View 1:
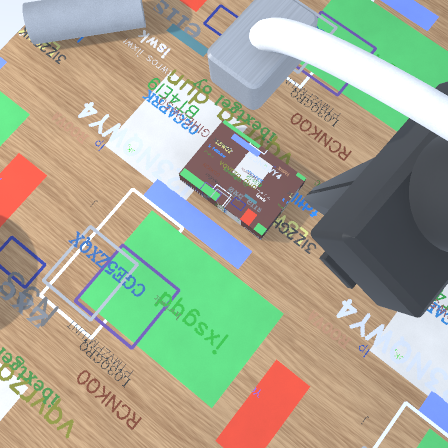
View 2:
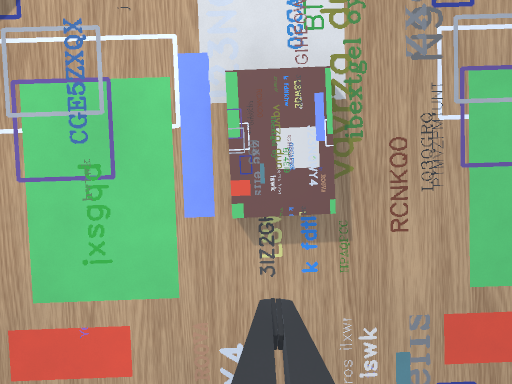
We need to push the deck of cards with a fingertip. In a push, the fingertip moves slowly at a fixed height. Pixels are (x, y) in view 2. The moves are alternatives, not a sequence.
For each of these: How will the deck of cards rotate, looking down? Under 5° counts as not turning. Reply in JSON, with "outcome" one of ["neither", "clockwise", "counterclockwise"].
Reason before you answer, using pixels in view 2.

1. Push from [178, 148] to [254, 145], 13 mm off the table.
Center of mass: [279, 143]
The line of the push goes through the center of mass.
That leaves almost no lever to turn it.
Answer: {"outcome": "neither"}

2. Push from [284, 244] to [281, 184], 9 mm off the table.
Center of mass: [279, 143]
The line of the push goes through the center of mass.
That leaves almost no lever to turn it.
Answer: {"outcome": "neither"}

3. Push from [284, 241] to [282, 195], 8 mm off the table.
Center of mass: [279, 143]
The line of the push goes through the center of mass.
That leaves almost no lever to turn it.
Answer: {"outcome": "neither"}

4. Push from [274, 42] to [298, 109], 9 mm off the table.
Center of mass: [279, 143]
Looking along the push, its line passes 19 mm left of the center of mass.
Pushing on the left turns it clockwise.
Answer: {"outcome": "clockwise"}

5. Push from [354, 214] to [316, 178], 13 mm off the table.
Center of mass: [279, 143]
The line of the push goes through the center of mass.
The fingertip meets that side 46° from head-on, so it slides along it, and the force ends up left of the center of mass.
That turns it clockwise.
Answer: {"outcome": "clockwise"}

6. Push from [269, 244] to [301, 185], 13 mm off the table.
Center of mass: [279, 143]
Looking along the push, its line passes 25 mm right of the center of mass.
Pushing on the right turns it counterclockwise.
Answer: {"outcome": "counterclockwise"}
